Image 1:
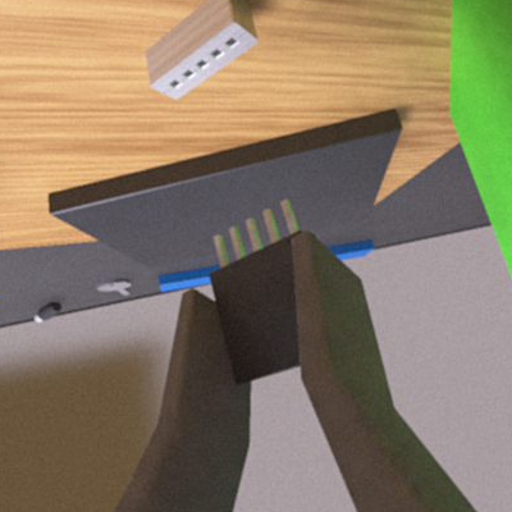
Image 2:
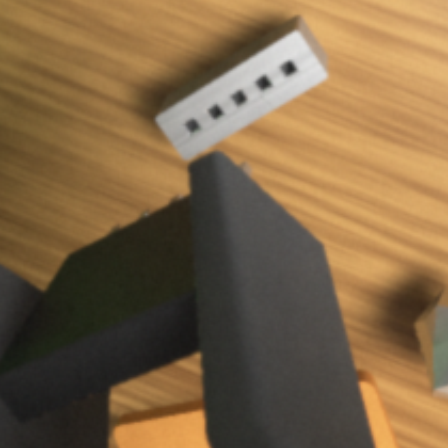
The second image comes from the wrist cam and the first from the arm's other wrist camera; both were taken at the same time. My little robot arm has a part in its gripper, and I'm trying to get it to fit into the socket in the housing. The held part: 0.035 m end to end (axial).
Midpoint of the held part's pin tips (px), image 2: (179, 200)
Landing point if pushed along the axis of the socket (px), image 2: (217, 91)
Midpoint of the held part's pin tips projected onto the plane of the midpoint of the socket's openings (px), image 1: (217, 64)
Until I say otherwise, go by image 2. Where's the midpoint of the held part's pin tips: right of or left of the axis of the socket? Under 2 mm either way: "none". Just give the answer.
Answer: Left
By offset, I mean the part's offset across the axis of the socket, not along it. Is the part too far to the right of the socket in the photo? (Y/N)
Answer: N
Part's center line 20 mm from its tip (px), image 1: (273, 301)
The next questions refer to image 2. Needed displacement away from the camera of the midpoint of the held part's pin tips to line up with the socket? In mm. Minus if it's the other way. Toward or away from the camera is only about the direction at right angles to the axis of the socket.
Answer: 0.1
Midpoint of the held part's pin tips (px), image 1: (249, 219)
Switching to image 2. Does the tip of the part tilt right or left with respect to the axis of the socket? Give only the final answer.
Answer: Right
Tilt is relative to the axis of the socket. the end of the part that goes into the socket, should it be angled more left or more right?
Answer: left
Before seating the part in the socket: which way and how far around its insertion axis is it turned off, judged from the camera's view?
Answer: clockwise 2°
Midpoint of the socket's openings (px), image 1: (202, 64)
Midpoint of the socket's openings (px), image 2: (238, 98)
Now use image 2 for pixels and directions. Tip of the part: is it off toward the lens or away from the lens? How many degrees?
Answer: Toward the lens, 2°
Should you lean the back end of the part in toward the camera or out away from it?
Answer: toward
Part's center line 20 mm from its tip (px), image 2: (139, 282)
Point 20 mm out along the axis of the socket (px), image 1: (215, 131)
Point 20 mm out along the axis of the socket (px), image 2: (226, 141)
